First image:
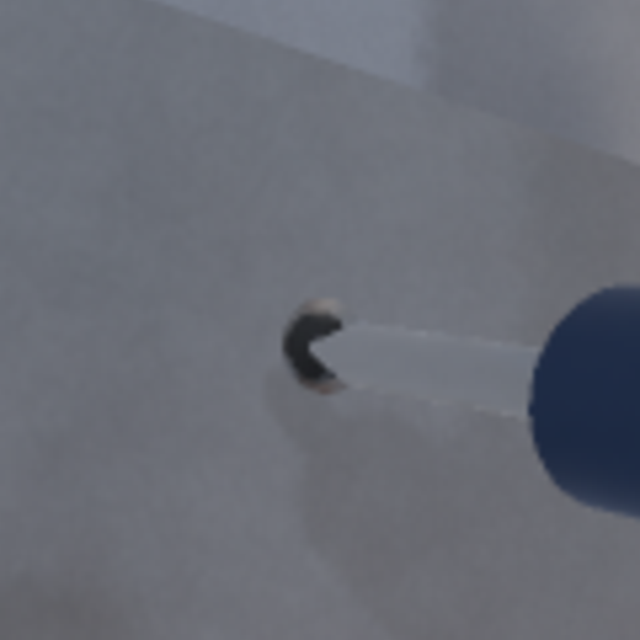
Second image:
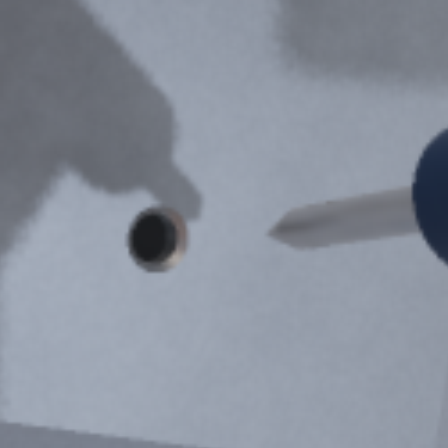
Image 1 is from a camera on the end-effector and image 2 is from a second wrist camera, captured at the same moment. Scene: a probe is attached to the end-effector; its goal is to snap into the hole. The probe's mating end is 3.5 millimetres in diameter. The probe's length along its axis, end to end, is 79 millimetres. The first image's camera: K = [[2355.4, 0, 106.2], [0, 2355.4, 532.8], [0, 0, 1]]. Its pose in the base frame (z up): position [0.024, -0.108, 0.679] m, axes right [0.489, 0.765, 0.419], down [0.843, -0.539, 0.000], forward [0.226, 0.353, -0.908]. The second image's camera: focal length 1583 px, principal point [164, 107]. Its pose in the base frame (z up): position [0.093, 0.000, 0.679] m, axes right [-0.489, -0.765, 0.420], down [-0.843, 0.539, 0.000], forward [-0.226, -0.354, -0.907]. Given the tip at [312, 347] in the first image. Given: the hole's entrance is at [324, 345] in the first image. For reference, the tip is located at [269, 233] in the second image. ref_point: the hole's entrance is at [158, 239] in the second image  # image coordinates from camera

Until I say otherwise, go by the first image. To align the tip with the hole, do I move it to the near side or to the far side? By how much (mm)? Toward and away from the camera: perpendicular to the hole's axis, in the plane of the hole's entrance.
6.1 mm to the far side
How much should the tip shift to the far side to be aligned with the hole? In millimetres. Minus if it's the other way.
6.1
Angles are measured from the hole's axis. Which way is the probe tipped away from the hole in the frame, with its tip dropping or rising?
rising
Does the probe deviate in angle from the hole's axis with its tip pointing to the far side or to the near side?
far side
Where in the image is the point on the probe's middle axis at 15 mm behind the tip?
[458, 371]
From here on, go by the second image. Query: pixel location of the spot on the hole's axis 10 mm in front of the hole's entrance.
[210, 248]
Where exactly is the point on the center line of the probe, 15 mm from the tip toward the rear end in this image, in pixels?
[366, 217]
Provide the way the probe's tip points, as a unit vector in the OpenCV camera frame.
[-0.42, 0.15, 0.90]
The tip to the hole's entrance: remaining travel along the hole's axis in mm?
9.0 mm
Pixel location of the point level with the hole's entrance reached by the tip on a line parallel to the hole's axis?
[220, 226]
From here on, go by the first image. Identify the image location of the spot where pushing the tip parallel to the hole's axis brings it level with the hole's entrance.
[237, 358]
